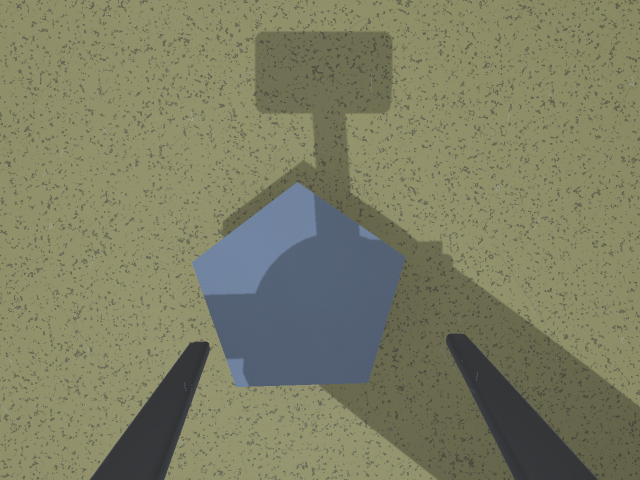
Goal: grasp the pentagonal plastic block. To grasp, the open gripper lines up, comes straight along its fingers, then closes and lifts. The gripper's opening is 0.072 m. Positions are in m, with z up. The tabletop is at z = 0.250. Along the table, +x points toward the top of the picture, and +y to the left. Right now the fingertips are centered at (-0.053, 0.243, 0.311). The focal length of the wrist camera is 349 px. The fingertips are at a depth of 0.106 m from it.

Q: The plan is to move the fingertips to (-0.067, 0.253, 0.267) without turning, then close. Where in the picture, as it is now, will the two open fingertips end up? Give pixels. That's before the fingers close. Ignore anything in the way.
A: (216, 346) and (384, 341)

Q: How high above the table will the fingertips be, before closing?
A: 0.017 m

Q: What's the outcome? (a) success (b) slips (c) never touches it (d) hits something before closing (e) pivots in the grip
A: a

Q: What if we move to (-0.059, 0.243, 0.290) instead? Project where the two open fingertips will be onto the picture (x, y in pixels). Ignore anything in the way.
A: (226, 345) and (424, 339)

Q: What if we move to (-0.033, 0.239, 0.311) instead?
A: (224, 280) and (461, 273)
